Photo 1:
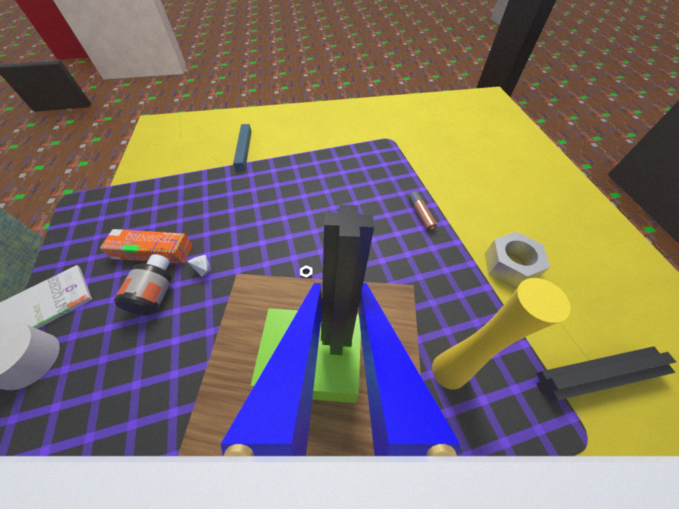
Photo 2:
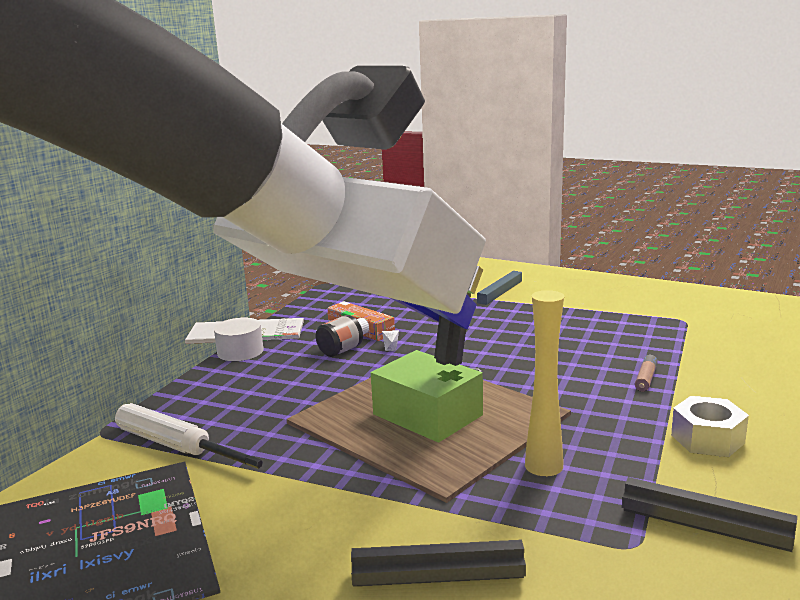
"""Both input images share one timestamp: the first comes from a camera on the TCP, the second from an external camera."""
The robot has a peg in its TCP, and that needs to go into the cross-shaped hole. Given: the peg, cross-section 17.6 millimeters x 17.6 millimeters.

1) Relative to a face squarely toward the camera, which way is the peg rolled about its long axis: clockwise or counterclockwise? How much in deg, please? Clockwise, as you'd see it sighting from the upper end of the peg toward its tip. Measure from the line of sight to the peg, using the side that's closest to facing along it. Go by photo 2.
33° clockwise

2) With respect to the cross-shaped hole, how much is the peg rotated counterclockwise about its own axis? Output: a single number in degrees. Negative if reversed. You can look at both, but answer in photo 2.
4

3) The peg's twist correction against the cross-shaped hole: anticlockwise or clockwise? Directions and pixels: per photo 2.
The twist correction is clockwise.

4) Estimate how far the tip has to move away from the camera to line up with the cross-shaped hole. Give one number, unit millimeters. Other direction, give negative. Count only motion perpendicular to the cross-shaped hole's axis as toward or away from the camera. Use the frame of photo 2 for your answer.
0.8

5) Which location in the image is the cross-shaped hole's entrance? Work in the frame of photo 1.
(337, 339)

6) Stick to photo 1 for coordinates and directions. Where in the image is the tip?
(336, 335)

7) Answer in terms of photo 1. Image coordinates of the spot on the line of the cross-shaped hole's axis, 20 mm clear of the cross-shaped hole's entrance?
(336, 327)

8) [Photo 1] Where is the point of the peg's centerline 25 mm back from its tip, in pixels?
(338, 311)

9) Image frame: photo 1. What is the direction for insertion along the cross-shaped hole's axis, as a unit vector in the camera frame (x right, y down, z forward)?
[0.00, 0.56, 0.83]

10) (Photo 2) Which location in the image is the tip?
(447, 360)

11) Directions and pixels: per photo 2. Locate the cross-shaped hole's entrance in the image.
(449, 375)

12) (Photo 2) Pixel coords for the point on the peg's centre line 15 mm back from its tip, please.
(450, 339)

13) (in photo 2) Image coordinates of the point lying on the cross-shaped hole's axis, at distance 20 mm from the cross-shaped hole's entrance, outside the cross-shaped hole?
(449, 348)

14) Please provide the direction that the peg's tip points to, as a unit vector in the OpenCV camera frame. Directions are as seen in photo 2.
[-0.11, 0.96, 0.27]

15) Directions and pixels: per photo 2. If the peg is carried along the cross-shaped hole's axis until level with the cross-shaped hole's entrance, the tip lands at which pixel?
(448, 376)

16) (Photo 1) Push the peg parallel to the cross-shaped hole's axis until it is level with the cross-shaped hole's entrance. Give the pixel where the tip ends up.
(336, 342)

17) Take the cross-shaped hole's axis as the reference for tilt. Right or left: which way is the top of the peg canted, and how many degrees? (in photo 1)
Right, 4 degrees

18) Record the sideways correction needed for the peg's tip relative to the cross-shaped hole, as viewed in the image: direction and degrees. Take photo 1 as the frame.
Right, 4°

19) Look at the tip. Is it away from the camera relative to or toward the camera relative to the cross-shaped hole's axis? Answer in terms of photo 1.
Toward

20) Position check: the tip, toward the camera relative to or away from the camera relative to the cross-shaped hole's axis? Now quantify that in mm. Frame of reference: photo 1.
1.3 mm toward
